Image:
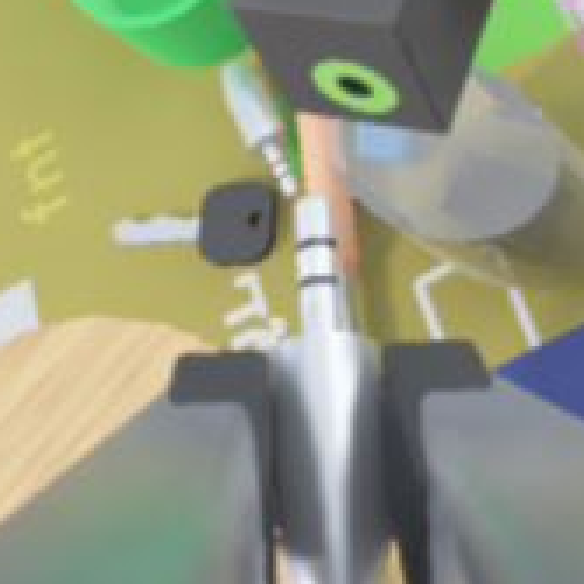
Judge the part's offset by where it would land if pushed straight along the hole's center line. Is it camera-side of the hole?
No.
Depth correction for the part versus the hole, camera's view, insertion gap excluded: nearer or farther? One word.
nearer
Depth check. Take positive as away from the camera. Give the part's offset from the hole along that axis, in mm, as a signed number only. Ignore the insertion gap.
+1
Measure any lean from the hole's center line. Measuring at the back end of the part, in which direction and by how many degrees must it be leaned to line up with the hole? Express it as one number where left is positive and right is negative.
+22.7°
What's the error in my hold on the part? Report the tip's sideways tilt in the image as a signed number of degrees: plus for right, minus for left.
-22.7°
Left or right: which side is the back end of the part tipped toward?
Right
